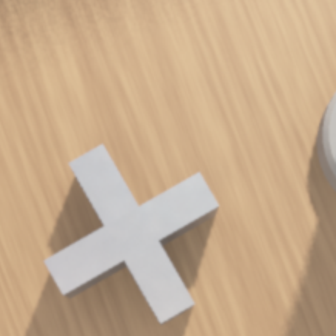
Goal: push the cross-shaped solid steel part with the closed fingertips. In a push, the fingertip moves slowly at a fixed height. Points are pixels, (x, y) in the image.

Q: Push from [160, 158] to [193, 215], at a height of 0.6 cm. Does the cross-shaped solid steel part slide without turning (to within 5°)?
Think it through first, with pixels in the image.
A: In the image, it goes mostly down.
The center of mass is at [132, 237].
The push's line passes right of the center of mass.
Pushing down, right of the center of mass, turns it clockwise.
Answer: No
